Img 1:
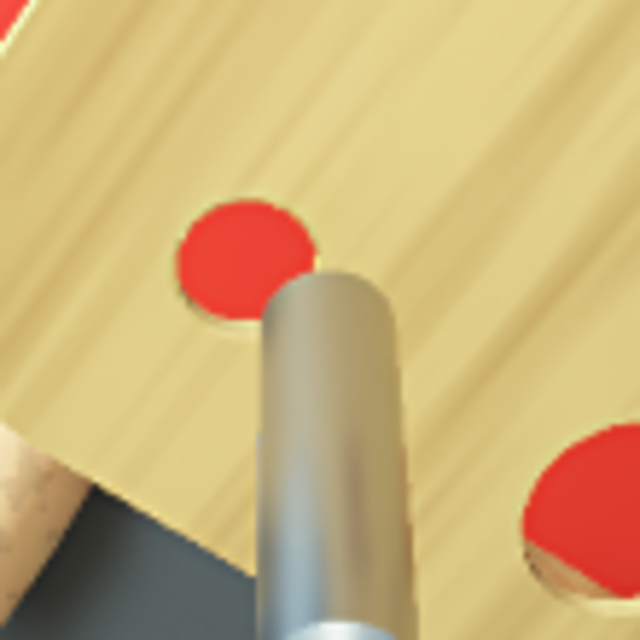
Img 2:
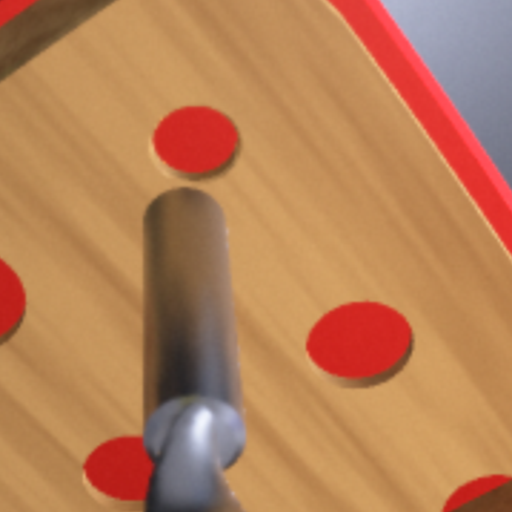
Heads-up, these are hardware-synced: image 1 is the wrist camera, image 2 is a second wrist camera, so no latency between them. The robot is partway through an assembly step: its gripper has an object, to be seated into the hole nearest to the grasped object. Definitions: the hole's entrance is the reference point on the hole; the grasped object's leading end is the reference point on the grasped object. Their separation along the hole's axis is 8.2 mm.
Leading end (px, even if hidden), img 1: (327, 326)
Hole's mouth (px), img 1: (247, 270)
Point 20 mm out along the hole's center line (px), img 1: (264, 416)
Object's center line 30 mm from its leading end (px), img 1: (335, 595)
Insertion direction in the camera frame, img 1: [-0.03, -0.63, 0.78]
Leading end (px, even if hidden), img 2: (184, 220)
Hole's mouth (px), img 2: (195, 145)
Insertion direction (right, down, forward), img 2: [0.01, -0.71, 0.71]
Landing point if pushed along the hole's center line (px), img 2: (181, 180)
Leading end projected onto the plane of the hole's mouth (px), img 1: (318, 270)

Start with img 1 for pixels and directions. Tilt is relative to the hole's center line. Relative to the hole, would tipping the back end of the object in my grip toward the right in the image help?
Yes

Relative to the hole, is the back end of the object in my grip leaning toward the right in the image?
No

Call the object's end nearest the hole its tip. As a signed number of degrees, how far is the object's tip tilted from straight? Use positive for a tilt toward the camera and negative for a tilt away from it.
+2°

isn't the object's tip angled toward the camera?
yes

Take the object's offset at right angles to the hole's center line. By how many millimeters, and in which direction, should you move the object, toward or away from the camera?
0.8 mm toward the camera

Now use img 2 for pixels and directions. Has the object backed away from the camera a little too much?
Yes

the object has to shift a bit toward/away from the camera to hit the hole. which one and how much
toward, 4.3 mm

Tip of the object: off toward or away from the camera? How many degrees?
Away, 4°

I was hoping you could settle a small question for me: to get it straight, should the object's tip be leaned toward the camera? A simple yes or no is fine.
Yes
